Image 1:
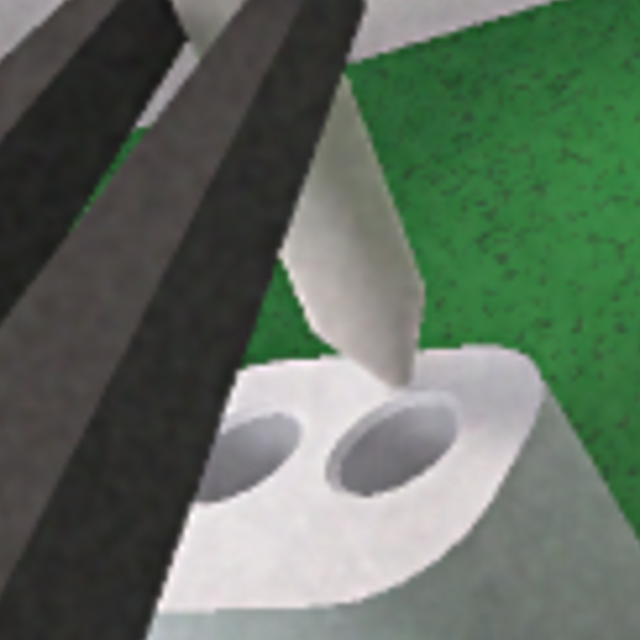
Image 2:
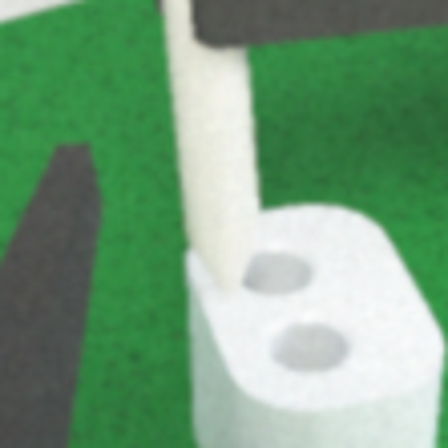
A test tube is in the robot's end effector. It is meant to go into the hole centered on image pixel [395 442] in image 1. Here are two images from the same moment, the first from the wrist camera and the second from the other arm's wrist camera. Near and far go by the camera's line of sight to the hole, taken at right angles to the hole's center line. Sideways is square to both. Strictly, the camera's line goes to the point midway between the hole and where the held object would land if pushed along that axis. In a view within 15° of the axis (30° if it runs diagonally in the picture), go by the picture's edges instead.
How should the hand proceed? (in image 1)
Tilt the test tube's rear end 8 deg left and 8 deg to the far side, pivoting on its tip. Shift the test tube 3.5 mm left and 9.0 mm to the near side. Then slide it straight in.
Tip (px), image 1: (397, 379)
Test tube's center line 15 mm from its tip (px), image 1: (353, 268)
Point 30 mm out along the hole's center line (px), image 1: (240, 209)
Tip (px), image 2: (228, 291)
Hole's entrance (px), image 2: (274, 268)
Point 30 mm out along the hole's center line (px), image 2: (274, 112)
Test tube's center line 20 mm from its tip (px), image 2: (218, 177)
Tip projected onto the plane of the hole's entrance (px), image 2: (229, 293)
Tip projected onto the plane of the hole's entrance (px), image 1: (399, 382)
